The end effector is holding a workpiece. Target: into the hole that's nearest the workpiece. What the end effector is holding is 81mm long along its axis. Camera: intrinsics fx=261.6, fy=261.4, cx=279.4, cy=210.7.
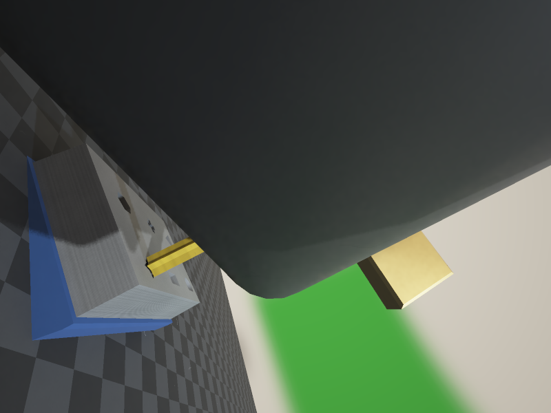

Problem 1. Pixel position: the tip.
[151, 267]
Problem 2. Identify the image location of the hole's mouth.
[150, 267]
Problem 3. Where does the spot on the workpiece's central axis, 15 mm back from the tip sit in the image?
[179, 254]
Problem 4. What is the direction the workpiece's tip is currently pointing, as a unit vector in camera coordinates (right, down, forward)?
[-0.87, 0.44, -0.22]
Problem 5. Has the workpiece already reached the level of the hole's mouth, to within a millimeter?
Yes
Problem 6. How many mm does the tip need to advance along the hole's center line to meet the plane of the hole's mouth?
0 mm
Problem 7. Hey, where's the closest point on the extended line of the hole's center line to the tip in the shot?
[150, 267]
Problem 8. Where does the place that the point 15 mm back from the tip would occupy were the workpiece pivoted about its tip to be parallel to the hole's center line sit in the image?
[179, 253]
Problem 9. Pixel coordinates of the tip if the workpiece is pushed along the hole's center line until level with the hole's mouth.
[151, 268]
